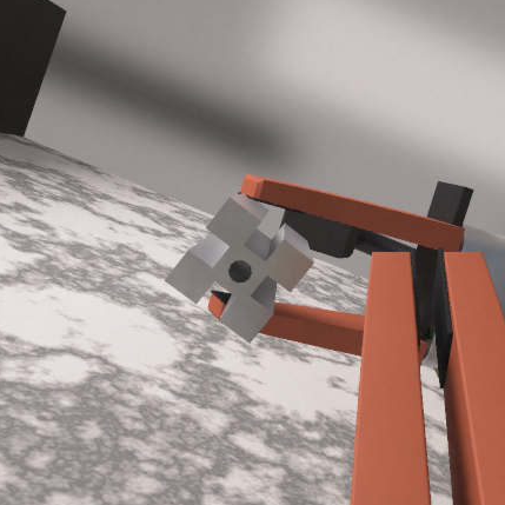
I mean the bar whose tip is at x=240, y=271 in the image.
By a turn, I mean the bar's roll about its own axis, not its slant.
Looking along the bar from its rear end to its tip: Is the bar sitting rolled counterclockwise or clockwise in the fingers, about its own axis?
counterclockwise

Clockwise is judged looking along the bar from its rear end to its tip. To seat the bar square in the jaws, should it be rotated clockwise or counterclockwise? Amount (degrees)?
clockwise, 22 deg

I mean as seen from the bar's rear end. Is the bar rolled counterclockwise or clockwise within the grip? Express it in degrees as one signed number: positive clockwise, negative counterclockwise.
-22

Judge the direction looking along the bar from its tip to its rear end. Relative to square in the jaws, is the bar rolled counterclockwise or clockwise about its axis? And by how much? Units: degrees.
clockwise, 22 deg
